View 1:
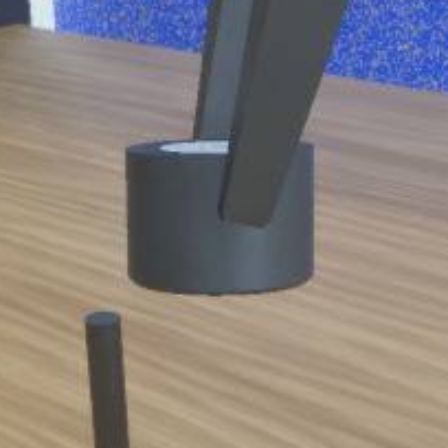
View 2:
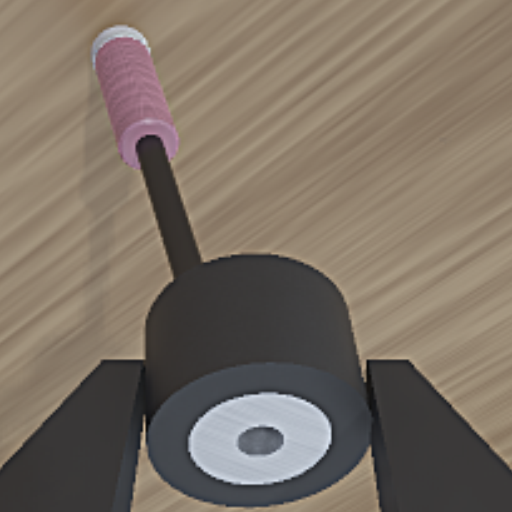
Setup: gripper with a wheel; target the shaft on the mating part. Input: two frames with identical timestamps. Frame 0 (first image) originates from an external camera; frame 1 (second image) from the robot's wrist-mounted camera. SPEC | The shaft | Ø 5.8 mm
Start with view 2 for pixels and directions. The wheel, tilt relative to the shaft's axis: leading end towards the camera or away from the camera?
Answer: away

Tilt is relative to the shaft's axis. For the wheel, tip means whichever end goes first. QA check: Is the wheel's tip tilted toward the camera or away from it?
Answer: The tip is tilted 5° away from the camera.

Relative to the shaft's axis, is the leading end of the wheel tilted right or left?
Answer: right

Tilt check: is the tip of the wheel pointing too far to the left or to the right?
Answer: right

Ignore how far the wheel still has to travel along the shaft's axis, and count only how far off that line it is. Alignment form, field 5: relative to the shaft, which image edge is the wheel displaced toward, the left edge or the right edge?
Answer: Right edge

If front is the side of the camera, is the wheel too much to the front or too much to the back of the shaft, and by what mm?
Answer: Too much to the front, 18 mm.
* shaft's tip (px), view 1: (102,318)
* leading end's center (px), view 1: (220,278)
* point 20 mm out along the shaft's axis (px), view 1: (93,197)
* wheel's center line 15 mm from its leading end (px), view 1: (219,183)
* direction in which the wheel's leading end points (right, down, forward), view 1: [0.03, 0.98, 0.19]
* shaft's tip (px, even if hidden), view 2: (224,386)
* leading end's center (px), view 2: (247,329)
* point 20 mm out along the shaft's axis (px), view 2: (256,488)
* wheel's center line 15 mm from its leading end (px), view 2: (256,408)
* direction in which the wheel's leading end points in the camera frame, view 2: [-0.09, -0.75, 0.65]
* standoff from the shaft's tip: 6 mm
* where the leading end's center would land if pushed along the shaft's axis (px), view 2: (237,302)
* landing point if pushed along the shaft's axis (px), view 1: (222,311)
